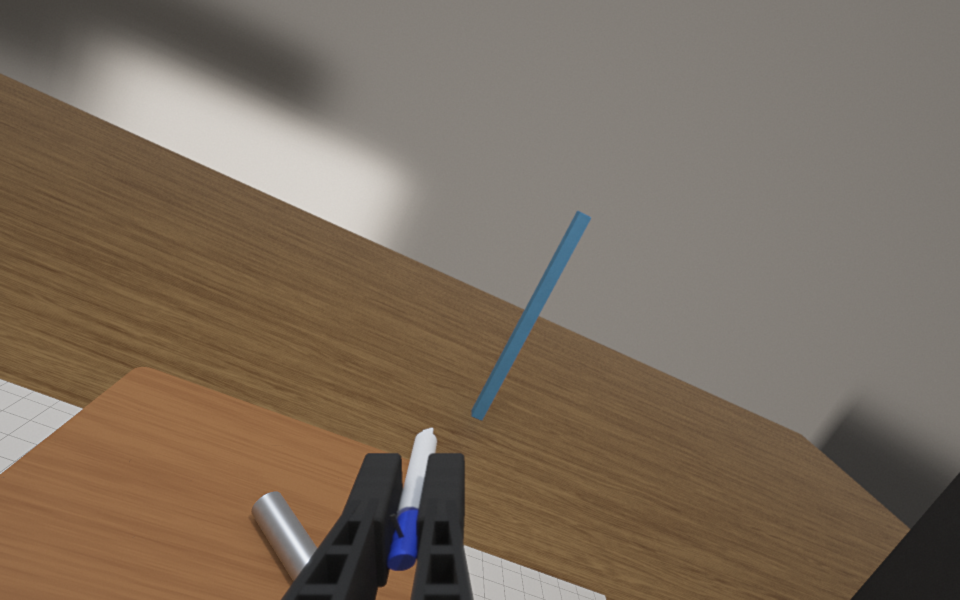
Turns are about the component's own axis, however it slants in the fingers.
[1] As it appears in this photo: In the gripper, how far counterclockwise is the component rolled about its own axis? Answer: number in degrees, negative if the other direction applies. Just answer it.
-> 18

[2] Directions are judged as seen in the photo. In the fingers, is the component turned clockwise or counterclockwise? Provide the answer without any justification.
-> Counterclockwise
